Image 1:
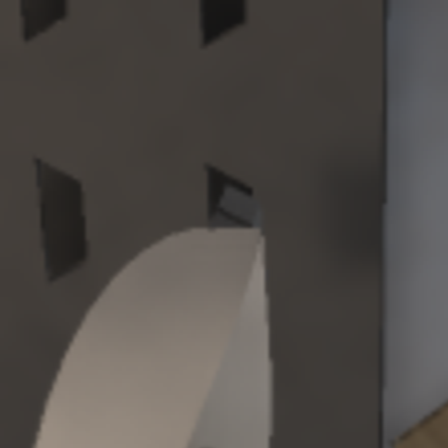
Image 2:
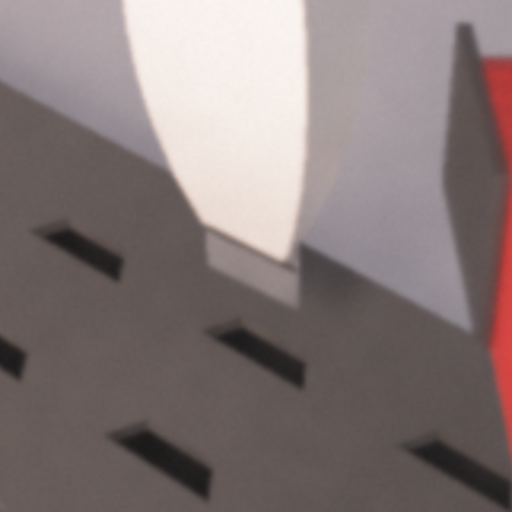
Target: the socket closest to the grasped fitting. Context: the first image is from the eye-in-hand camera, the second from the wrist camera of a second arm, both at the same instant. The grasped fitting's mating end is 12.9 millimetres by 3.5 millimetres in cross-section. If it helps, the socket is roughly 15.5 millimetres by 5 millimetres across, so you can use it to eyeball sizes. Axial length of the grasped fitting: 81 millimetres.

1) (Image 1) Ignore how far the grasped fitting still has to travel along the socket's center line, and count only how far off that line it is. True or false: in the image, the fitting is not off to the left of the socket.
True

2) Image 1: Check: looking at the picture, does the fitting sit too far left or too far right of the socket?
Too far right

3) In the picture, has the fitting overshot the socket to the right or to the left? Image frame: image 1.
It has overshot to the right.

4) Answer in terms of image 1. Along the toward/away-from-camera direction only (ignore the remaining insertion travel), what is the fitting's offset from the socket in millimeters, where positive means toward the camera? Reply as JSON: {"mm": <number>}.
{"mm": 3}

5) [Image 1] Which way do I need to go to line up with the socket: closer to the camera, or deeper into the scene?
Deeper into the scene.

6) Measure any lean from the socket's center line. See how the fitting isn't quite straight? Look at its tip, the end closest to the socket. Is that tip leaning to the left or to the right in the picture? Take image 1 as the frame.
Right

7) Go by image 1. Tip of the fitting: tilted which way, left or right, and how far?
2.1° to the right

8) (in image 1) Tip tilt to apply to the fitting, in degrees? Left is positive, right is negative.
+2.1°
